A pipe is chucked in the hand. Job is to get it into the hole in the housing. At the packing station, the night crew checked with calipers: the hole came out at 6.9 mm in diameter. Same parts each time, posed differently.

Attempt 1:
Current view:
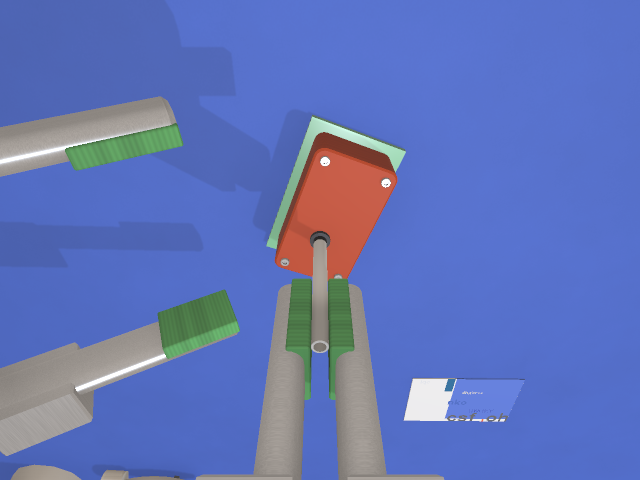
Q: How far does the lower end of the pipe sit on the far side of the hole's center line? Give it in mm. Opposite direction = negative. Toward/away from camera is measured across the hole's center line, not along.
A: 0.0

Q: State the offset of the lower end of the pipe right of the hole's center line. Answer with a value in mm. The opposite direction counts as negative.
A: 0.0

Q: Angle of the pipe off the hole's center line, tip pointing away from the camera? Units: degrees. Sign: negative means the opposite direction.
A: 0

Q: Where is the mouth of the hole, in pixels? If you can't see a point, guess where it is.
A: (320,241)

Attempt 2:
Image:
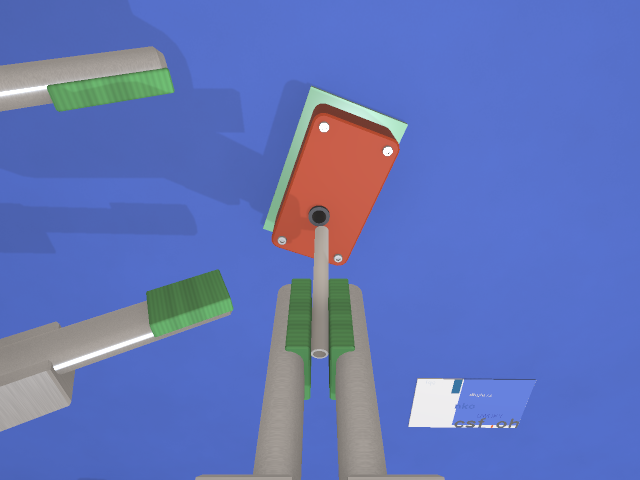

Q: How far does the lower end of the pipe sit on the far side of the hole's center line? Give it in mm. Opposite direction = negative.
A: +6.6

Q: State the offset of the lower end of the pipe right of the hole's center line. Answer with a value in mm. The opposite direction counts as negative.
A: +1.3

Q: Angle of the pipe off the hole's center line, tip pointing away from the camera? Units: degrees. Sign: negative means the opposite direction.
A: -15

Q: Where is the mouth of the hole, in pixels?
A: (319,216)

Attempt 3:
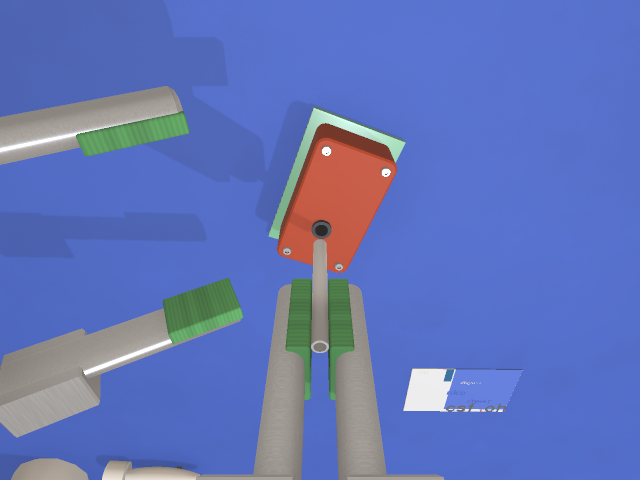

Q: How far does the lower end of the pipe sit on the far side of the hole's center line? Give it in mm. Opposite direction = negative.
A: +2.3

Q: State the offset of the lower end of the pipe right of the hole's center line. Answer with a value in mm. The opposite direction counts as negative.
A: -0.8

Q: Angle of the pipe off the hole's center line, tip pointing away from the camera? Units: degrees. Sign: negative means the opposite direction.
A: 0

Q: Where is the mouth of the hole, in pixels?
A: (321,230)

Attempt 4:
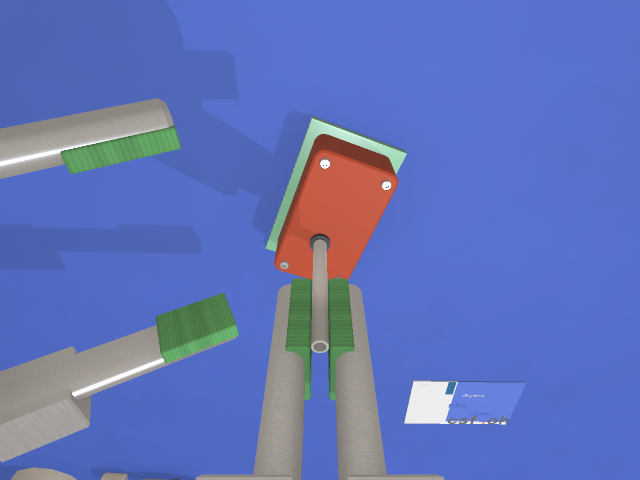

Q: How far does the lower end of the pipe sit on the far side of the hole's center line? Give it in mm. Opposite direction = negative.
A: 0.0

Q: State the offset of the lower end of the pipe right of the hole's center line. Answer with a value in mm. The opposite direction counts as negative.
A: 0.0

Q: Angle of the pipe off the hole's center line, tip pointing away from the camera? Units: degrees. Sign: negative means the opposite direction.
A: 0

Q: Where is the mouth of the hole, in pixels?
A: (320,244)
